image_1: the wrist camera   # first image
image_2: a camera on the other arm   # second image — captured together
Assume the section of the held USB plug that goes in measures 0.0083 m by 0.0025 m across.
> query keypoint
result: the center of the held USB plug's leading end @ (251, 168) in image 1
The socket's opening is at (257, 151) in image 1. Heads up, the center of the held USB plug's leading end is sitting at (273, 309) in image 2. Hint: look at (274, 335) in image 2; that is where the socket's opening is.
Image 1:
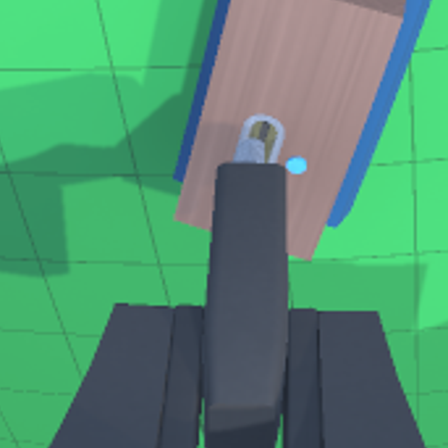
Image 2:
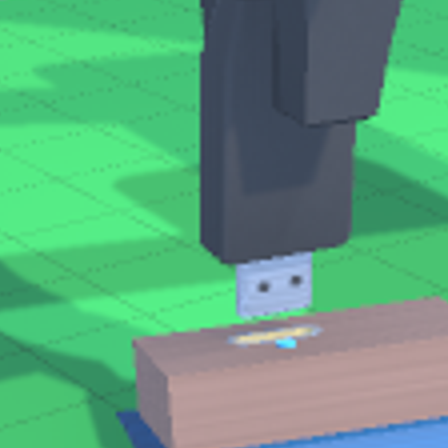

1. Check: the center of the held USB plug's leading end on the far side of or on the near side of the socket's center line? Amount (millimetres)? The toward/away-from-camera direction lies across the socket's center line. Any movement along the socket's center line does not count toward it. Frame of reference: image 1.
0.1 mm to the near side

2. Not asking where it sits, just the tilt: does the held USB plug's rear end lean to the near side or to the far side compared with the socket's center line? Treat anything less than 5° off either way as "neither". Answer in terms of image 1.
neither

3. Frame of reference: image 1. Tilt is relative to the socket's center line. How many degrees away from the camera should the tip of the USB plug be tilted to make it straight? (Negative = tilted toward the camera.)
-3°

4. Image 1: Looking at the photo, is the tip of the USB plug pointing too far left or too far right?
It's pointing too far left.

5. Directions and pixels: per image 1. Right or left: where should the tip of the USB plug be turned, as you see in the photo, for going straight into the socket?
right

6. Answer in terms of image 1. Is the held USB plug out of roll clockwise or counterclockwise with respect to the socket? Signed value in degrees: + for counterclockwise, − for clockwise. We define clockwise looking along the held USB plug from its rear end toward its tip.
11
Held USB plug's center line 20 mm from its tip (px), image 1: (245, 320)
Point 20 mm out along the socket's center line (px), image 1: (207, 293)
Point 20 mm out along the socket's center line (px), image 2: (261, 140)
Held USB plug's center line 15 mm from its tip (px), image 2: (277, 169)
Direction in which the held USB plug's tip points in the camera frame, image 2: [-0.04, 0.87, 0.49]
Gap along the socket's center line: 2.7 mm
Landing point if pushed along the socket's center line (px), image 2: (275, 335)
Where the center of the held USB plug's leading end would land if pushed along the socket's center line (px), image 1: (257, 151)
